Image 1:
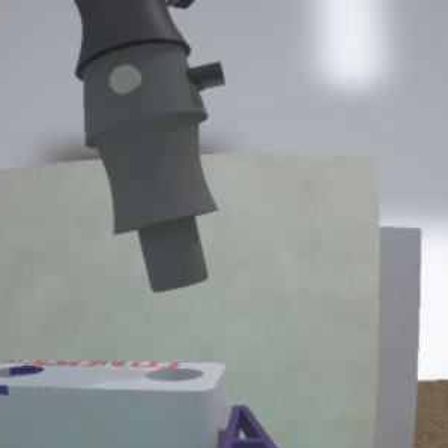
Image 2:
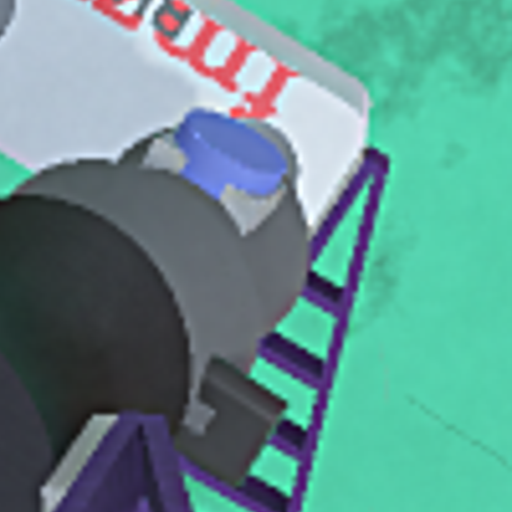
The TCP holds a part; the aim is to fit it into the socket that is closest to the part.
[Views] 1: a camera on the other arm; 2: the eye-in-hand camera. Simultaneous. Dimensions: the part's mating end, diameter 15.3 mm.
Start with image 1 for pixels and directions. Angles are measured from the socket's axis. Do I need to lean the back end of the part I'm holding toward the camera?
No.
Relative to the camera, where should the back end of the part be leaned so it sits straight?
Away from the camera
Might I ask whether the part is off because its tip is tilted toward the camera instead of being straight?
No
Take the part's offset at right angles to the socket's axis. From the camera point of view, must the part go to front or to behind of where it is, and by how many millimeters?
To front, 1.6 mm
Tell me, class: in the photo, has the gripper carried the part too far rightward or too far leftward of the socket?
It has carried it too far rightward.
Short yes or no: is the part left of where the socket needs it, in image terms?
No
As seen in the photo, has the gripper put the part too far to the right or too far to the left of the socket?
It has put it too far to the right.
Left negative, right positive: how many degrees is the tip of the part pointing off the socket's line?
13°
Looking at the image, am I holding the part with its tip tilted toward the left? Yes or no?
No
